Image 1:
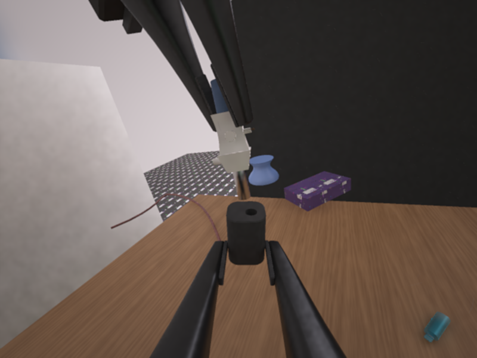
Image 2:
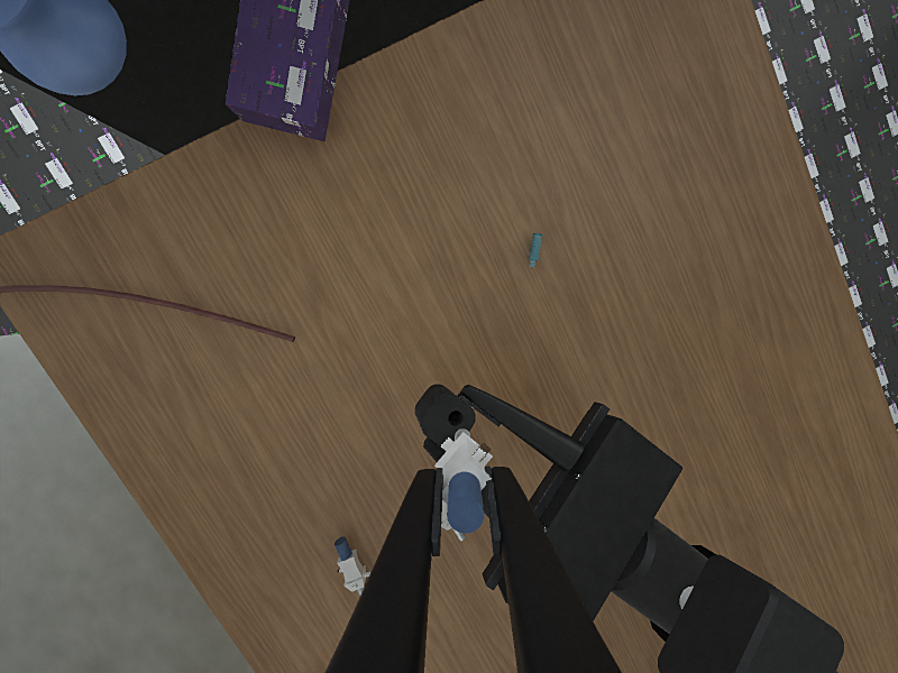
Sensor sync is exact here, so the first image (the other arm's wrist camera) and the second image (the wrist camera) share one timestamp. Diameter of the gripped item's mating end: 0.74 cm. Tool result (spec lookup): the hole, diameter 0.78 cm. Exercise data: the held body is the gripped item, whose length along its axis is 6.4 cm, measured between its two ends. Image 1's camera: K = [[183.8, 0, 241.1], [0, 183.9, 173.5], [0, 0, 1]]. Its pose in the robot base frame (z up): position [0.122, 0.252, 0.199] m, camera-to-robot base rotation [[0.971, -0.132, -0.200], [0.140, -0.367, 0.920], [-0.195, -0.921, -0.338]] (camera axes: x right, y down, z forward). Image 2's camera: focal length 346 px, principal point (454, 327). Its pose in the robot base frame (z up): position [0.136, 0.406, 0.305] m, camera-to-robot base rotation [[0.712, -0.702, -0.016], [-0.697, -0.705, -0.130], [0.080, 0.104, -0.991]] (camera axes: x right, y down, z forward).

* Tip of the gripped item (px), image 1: (244, 197)
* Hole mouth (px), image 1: (251, 212)
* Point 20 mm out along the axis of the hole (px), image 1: (251, 183)
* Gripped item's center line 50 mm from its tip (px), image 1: (226, 109)
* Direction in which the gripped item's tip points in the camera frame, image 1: [0.19, 0.95, 0.23]
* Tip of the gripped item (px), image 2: (462, 436)
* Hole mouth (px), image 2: (455, 418)
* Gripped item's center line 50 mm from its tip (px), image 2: (464, 490)
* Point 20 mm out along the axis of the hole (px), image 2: (465, 428)
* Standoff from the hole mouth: 12.3 mm
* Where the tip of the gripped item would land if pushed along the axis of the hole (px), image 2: (457, 429)
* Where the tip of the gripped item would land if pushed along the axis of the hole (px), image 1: (244, 215)
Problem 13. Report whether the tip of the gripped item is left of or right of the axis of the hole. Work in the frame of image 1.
Left
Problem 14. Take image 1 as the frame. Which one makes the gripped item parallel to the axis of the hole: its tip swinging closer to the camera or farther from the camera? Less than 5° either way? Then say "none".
Farther
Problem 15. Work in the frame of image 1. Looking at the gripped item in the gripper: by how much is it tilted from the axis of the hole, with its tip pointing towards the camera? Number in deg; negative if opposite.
8
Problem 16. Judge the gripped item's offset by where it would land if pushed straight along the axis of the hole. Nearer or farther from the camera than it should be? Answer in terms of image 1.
nearer
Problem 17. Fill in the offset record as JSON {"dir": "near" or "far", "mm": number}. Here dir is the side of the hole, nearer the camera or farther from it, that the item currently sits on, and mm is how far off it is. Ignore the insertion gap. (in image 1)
{"dir": "near", "mm": 3.9}
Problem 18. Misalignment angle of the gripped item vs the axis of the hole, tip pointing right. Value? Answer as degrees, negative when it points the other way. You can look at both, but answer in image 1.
10
